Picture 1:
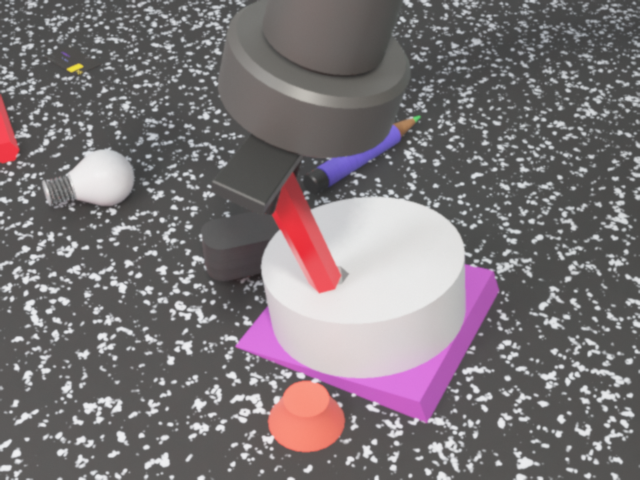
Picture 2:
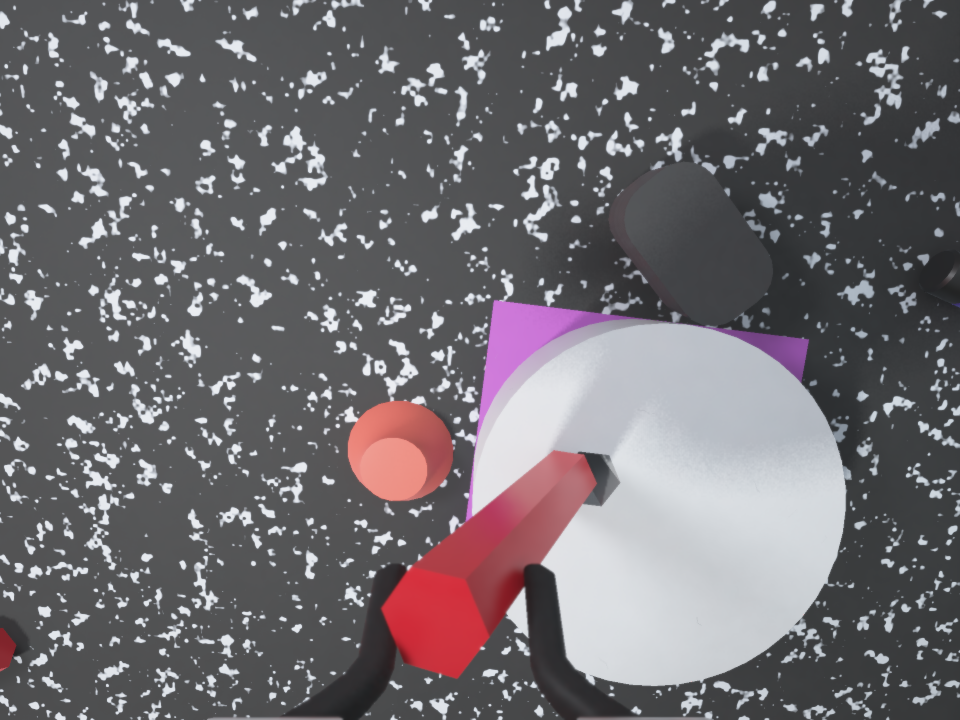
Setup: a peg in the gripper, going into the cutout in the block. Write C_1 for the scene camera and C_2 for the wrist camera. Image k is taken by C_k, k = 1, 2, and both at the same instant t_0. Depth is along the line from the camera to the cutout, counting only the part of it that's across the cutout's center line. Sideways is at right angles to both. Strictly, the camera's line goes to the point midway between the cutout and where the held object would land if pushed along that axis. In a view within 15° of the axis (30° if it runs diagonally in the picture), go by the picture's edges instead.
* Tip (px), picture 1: (325, 279)
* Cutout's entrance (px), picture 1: (332, 275)
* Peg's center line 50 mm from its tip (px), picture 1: (297, 224)
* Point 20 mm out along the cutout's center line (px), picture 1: (328, 245)
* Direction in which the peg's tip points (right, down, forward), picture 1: [0.26, 0.55, 0.79]
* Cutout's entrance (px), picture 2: (590, 479)
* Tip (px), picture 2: (566, 478)
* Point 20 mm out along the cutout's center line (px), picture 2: (603, 501)
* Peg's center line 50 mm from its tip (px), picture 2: (515, 533)
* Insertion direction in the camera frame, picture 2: [0.00, -0.11, 0.99]
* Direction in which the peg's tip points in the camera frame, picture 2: [0.34, -0.06, 0.94]
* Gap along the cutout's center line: 3 mm
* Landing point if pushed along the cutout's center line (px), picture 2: (564, 475)
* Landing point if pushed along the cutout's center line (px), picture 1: (325, 284)

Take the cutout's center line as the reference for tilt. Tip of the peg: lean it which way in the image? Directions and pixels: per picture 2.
Left

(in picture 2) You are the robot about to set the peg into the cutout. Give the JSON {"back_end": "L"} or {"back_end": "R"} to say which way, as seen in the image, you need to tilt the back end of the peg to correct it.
{"back_end": "R"}

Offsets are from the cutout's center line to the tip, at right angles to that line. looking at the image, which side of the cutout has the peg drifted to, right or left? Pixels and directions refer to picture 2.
left

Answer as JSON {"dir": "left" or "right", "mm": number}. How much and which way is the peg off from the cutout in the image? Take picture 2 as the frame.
{"dir": "left", "mm": 6}

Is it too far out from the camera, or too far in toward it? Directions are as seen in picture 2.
Too far in toward the camera, 4 mm.

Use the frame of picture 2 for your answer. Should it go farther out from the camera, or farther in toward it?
Farther out from the camera, 4 mm.

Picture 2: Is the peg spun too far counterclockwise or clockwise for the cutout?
Counterclockwise

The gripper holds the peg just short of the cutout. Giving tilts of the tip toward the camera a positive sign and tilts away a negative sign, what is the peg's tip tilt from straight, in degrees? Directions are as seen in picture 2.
-12°

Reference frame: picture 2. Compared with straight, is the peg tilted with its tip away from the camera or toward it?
It's tilted with its tip away from the camera.
